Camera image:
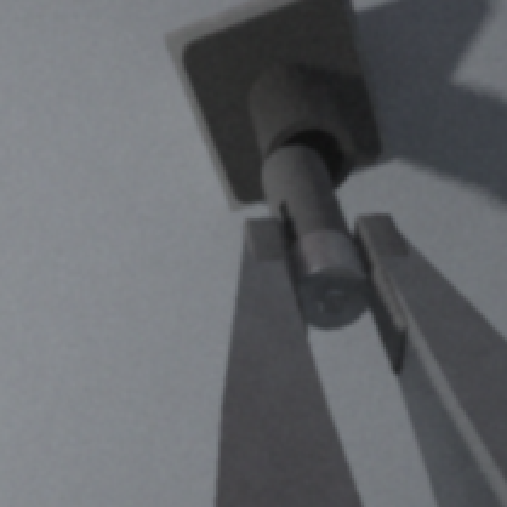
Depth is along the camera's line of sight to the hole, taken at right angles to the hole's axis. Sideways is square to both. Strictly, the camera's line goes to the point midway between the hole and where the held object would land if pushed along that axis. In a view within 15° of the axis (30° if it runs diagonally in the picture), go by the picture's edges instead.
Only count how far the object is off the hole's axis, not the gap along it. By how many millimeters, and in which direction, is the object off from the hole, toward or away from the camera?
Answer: 1.5 mm away from the camera
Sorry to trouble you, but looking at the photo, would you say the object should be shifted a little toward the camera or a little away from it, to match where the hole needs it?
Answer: toward
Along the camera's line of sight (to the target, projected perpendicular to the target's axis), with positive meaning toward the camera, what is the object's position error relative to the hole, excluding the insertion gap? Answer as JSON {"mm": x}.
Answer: {"mm": -1.5}
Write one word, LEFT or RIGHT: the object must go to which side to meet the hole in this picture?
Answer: RIGHT
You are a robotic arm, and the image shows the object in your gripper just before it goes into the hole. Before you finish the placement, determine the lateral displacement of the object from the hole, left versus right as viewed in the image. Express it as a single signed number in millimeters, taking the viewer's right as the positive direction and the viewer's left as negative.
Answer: -4.5 mm
